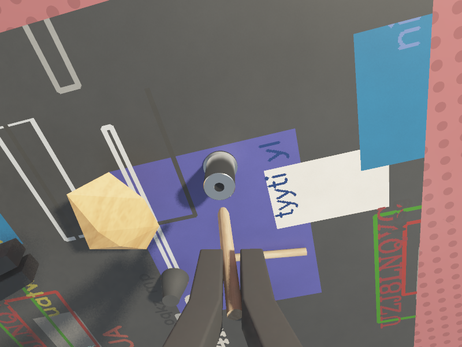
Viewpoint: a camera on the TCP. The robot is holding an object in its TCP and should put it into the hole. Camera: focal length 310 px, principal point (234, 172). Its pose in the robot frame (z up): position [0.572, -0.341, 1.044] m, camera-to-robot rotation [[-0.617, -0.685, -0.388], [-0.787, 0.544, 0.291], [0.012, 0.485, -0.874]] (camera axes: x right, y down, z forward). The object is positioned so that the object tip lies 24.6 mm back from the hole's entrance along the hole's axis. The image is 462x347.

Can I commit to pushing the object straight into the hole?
No. Tilt the object's rear end 5° left, pivoting on its tip. Shift the object 2.8 mm left. Then slide it straight in.
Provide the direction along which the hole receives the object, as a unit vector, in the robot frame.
[0.00, 0.00, -1.00]
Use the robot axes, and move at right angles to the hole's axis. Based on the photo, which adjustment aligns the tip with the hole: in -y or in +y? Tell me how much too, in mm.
+y, 2.2 mm
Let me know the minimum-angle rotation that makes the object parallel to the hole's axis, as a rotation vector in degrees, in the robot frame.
[-4, 3, 0]
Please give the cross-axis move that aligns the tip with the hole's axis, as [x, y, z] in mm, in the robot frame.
[1.7, 2.2, 0.0]
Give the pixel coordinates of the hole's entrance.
(219, 187)
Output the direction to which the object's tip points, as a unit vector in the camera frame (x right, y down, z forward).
[-0.10, -0.48, 0.87]
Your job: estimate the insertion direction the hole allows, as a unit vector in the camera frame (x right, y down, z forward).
[-0.01, -0.48, 0.87]
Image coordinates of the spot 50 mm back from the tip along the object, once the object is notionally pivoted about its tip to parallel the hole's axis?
(220, 280)
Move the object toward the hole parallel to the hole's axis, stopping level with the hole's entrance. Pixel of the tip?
(223, 187)
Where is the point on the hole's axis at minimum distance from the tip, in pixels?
(217, 210)
